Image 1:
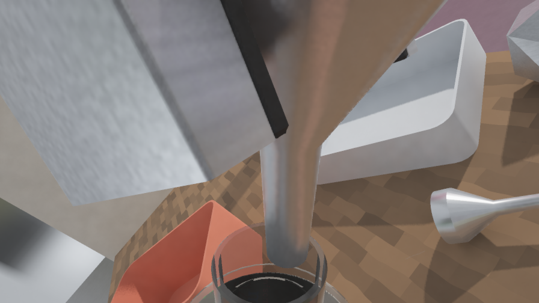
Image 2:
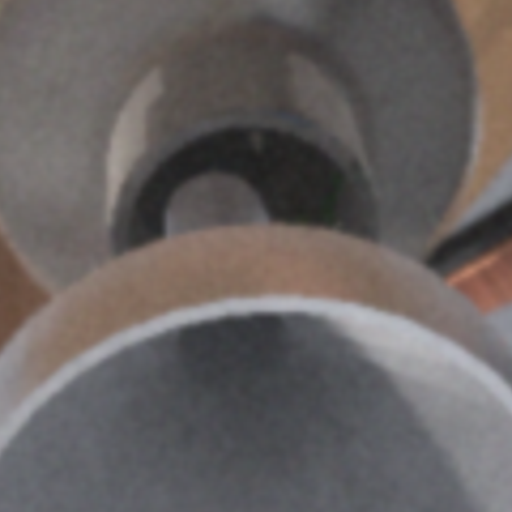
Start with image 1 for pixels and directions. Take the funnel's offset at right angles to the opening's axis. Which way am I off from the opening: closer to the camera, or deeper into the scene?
Deeper into the scene.

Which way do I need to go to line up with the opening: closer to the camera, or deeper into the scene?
Closer to the camera.

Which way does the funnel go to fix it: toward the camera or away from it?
Toward the camera, 0.8 mm.

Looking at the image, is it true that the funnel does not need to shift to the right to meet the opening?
Yes

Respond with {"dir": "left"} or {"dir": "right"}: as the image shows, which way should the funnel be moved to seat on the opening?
{"dir": "left"}

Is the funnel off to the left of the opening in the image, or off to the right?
It's off to the right.
